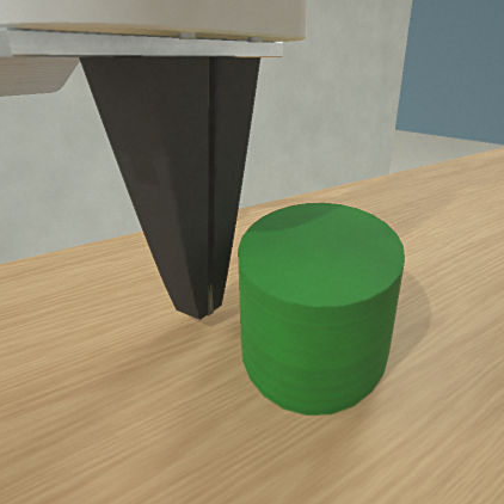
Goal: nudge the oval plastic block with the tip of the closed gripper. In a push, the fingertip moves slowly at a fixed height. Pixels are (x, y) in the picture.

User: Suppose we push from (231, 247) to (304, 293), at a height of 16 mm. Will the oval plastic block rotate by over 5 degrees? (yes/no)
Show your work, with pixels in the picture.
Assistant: In the picture, it goes mostly right.
The center of mass is at (317, 288). Projected to the push's height, it's at (316, 301).
The push's line passes through the center of mass.
Pushing right, through the center of mass, slides it with almost no turn.
Answer: no
